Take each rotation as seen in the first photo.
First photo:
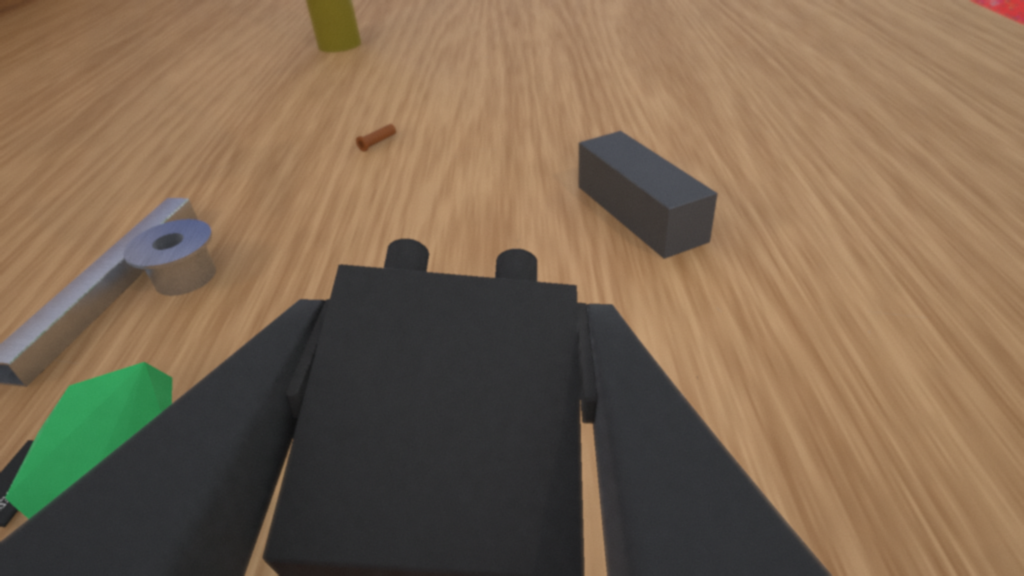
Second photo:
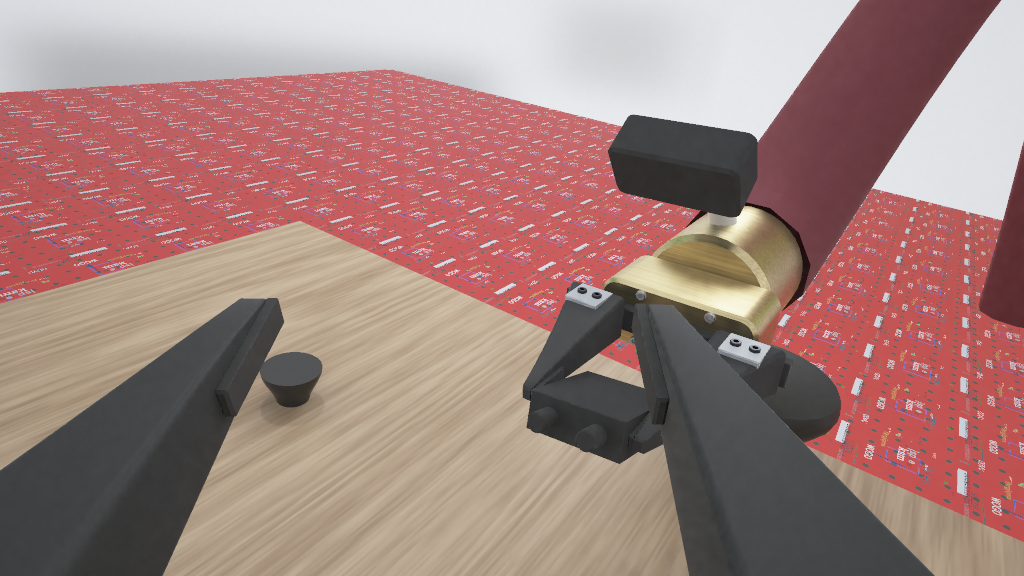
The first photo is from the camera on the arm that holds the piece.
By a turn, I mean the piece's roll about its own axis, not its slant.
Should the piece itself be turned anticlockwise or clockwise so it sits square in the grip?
anticlockwise
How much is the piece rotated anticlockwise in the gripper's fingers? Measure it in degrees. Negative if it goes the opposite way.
-5.6
